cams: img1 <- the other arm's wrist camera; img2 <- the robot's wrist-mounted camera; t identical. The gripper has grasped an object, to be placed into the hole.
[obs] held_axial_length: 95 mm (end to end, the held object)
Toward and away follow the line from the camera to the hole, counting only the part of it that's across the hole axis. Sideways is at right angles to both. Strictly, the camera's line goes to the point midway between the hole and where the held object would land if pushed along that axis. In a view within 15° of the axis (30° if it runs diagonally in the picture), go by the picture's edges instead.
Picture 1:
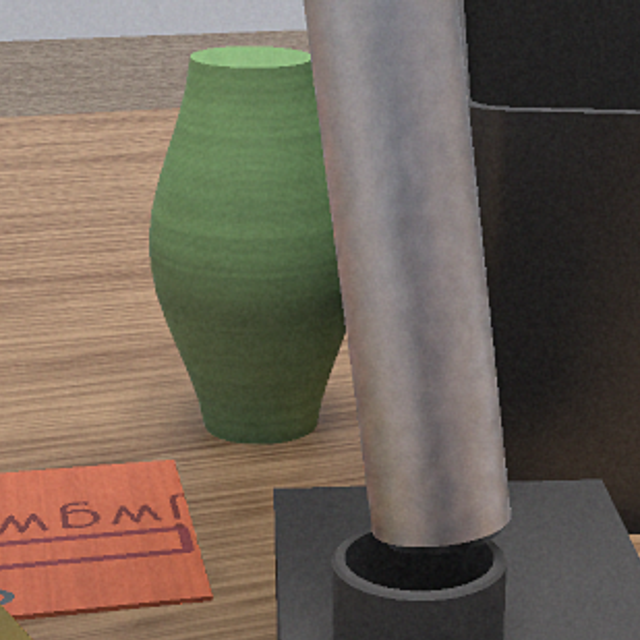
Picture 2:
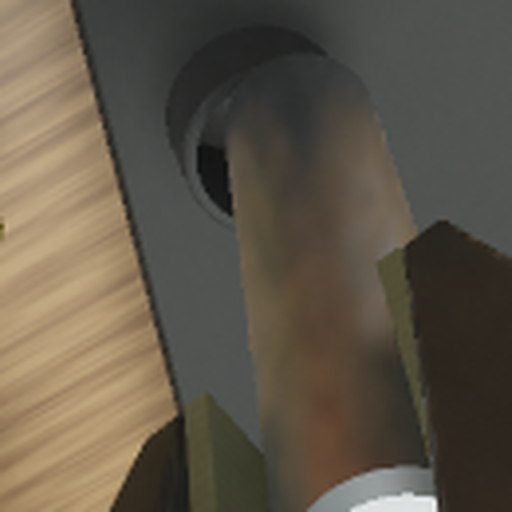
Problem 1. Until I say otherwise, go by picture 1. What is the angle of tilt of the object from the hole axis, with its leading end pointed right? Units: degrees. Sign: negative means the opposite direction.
7

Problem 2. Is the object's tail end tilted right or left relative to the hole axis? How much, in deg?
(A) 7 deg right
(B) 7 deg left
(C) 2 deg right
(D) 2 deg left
B

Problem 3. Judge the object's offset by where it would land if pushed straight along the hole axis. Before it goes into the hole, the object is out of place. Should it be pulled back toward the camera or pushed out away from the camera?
Pulled back

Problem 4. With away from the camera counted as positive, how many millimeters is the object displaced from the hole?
3 mm

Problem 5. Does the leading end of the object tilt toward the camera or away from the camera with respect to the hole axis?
toward

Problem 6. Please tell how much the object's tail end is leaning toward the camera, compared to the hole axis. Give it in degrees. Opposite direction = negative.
-6

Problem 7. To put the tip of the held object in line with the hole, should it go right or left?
left

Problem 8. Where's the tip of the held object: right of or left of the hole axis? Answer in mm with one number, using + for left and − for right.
-2
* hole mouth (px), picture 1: [419, 556]
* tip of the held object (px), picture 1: [442, 533]
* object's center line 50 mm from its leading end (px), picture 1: [388, 64]
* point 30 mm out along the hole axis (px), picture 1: [423, 288]
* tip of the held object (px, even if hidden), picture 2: [299, 124]
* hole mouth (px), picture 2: [275, 153]
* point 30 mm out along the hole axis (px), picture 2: [341, 287]
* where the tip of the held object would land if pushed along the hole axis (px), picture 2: [297, 119]
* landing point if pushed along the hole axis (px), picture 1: [442, 544]

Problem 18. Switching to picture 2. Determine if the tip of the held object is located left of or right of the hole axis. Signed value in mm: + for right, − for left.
3

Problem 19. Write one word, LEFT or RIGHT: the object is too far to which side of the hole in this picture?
RIGHT
